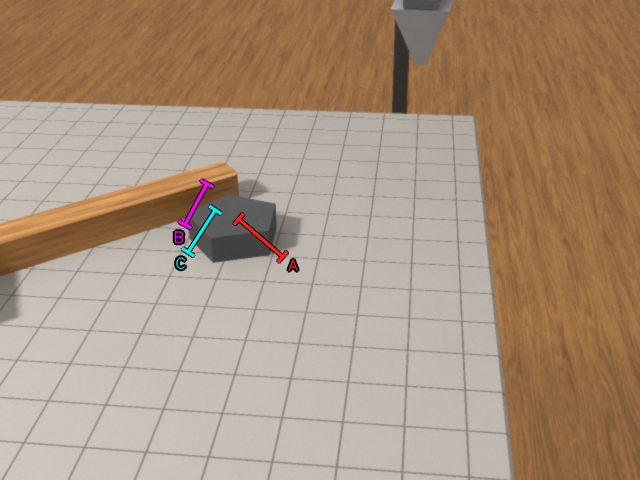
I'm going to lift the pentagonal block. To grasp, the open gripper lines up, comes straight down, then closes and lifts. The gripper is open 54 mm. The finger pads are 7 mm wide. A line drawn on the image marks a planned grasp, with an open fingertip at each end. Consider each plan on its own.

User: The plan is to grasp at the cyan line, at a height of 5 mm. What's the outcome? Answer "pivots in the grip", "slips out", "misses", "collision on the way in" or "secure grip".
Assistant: collision on the way in

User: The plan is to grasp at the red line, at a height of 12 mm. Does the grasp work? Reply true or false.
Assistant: false
